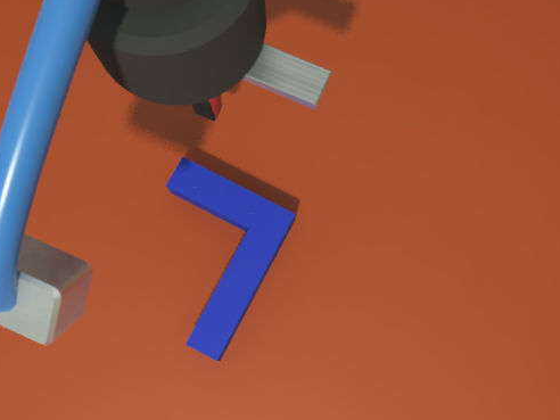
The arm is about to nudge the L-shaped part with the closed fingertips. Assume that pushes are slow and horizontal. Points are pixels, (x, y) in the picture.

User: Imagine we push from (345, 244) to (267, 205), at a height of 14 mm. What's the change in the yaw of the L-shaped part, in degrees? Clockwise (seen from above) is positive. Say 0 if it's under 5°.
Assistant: -19

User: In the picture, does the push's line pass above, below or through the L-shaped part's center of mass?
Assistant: Above it

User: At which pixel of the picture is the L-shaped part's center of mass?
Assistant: (233, 248)

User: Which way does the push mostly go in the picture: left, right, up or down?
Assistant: left
